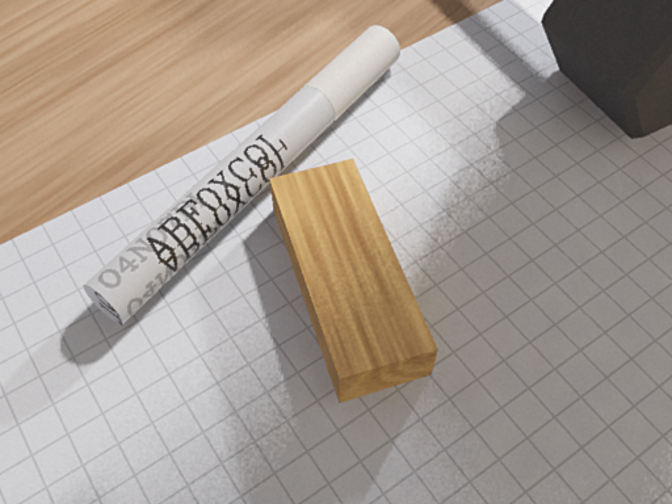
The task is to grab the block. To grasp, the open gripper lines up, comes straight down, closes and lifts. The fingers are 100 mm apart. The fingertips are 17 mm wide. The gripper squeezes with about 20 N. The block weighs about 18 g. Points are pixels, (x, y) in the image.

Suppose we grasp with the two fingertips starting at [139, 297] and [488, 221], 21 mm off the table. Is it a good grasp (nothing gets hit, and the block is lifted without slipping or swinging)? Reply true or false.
false
